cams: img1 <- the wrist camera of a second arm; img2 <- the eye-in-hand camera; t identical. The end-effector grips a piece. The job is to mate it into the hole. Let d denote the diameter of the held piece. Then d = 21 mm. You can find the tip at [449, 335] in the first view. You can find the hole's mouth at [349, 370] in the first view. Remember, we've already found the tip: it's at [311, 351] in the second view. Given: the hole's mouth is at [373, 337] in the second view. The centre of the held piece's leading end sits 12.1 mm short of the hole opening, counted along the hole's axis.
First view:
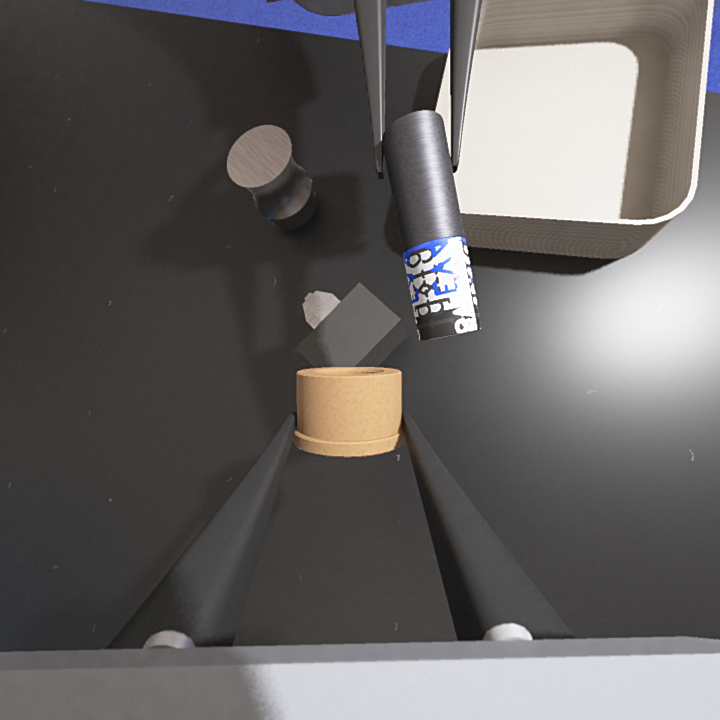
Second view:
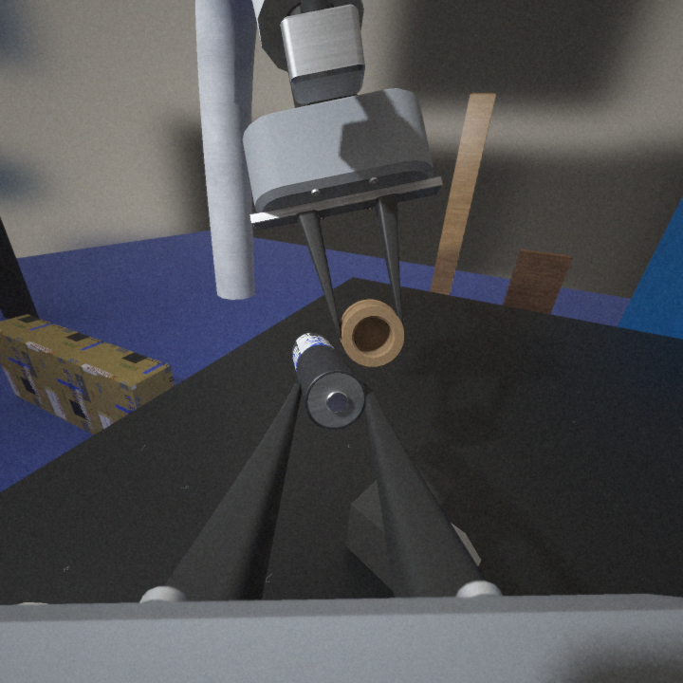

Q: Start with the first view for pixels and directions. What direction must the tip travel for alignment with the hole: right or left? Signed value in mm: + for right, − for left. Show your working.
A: Tip at [449, 335], hole at [349, 370]
Gap along the axis ≈ 12.1 mm
Pushed straight in, it lands at [449, 370]
Its miss has a component of 100.5 px right
Scale that way ≈ 2.9 px/mm
Offset = 100.5 / 2.9 = 34.7 mm
Answer: -34.7
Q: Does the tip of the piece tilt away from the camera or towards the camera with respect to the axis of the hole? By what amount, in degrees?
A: 0°
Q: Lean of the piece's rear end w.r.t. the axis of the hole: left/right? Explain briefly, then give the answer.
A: Tip at [449, 335]
50 mm back along its center line: [423, 190]
If it were straight, that would be at [451, 186]
The difference has a component of 28.4 px left
At about 3.02 px/mm, that's 28.4 / 3.02 = 9.4 mm
Its rear end leans asin(9.4 / 50) = 11° that way, so its tip points right
Answer: left
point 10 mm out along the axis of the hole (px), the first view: [348, 342]
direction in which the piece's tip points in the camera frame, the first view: [0.19, 0.98, 0.03]
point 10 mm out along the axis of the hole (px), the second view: [375, 340]
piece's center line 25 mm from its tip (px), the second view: [318, 364]
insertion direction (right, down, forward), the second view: [-0.02, -0.21, 0.98]
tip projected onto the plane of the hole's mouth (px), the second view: [313, 346]
